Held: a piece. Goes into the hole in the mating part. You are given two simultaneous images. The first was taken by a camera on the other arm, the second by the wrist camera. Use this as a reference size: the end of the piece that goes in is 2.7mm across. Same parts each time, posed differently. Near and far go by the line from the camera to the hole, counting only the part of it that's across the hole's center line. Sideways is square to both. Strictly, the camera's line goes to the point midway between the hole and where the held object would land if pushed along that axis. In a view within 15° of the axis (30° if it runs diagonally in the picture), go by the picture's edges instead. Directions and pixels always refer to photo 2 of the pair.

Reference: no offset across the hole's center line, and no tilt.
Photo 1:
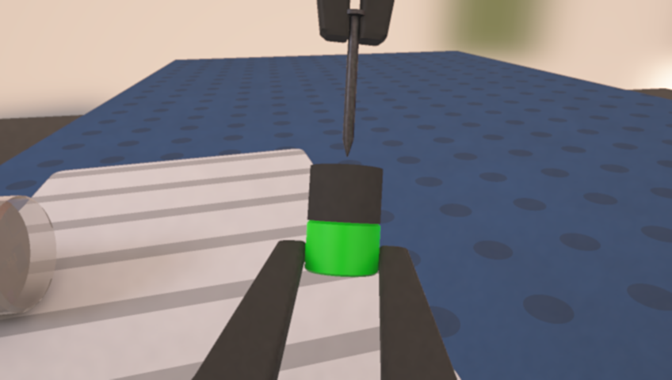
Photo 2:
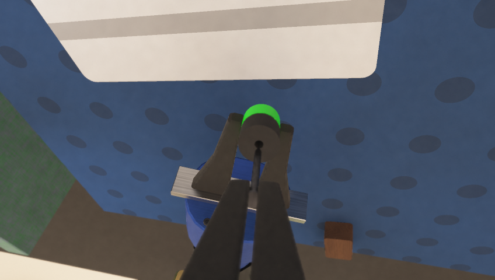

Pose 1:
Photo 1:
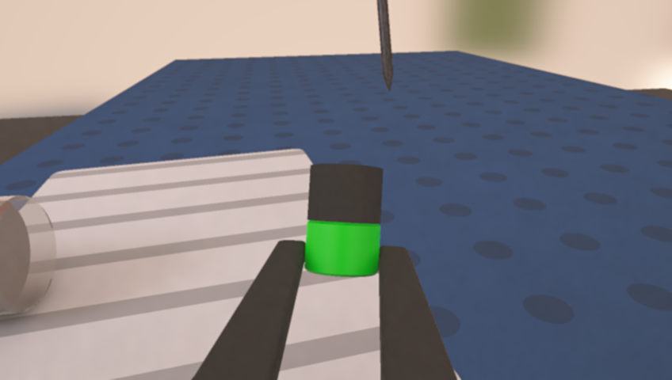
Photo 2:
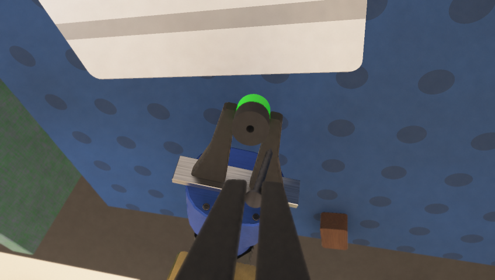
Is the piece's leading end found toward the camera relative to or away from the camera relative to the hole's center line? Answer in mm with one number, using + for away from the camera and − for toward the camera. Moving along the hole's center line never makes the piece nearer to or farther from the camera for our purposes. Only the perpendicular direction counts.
-1

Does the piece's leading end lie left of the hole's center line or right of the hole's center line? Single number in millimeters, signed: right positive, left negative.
9

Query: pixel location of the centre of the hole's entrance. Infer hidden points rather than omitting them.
(250, 129)

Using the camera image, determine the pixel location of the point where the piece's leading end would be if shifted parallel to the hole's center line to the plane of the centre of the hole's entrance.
(271, 128)

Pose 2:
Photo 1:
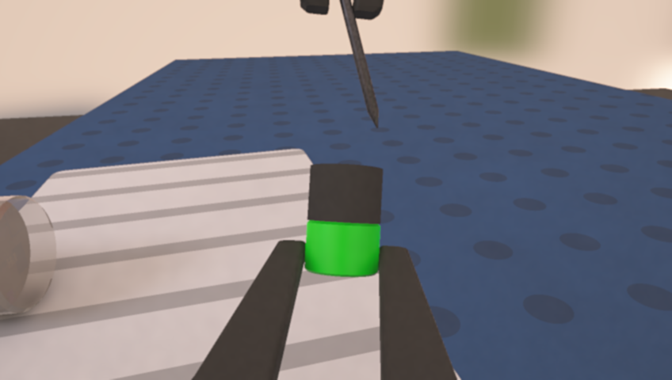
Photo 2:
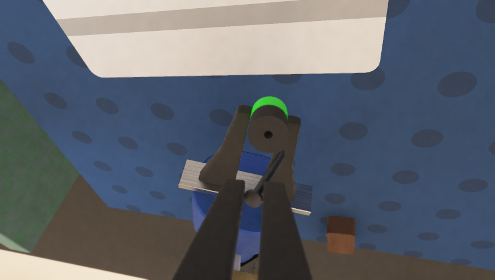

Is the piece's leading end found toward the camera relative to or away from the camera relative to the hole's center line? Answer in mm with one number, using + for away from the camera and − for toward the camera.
2

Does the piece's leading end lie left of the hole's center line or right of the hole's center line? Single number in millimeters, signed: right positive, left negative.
6

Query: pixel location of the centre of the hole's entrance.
(268, 134)

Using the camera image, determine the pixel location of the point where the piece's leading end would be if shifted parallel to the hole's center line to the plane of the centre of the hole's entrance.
(283, 139)

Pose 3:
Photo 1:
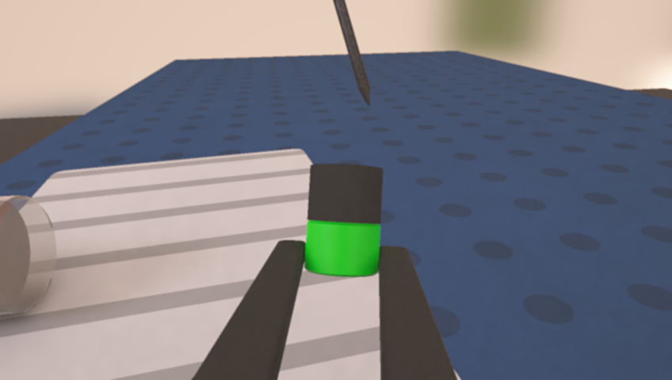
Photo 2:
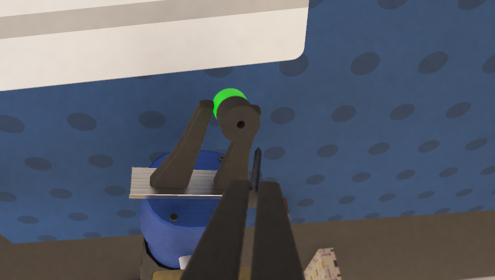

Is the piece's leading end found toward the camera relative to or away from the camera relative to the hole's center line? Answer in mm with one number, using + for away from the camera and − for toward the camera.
5

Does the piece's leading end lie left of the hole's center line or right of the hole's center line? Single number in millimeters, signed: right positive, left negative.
1

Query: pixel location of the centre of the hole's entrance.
(240, 124)

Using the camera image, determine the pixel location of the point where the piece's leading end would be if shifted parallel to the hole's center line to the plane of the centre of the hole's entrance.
(249, 132)

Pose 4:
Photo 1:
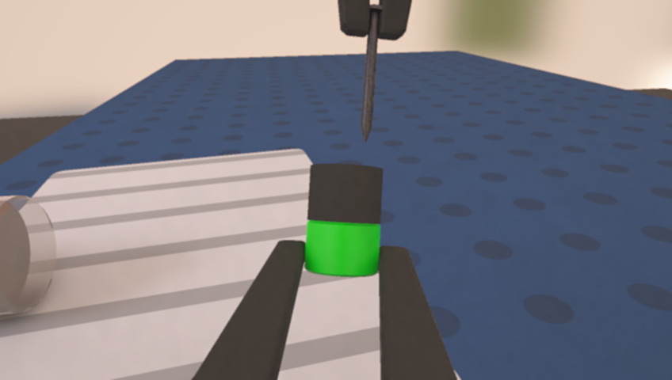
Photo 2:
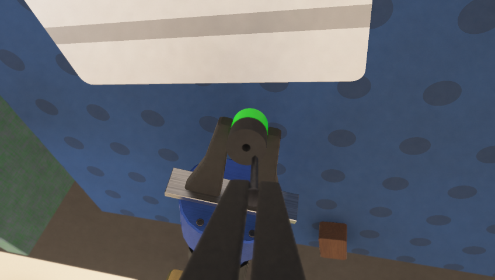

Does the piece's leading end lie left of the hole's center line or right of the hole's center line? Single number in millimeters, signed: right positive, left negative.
4

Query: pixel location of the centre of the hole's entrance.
(246, 147)

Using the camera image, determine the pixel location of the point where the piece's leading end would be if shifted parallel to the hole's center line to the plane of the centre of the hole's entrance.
(255, 148)

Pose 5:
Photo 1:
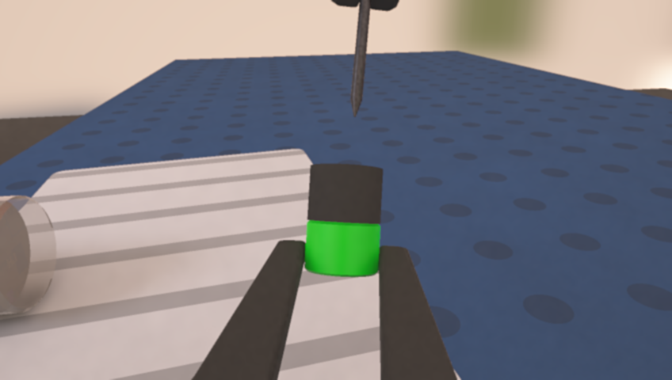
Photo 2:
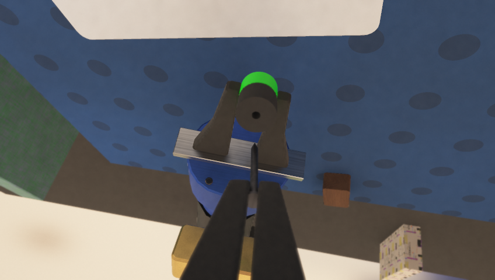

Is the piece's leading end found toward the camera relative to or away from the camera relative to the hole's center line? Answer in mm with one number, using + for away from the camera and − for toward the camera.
6

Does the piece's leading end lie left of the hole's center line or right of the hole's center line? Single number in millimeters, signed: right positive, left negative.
1

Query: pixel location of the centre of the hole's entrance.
(256, 115)

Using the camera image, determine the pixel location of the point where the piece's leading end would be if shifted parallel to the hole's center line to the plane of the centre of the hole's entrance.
(256, 128)
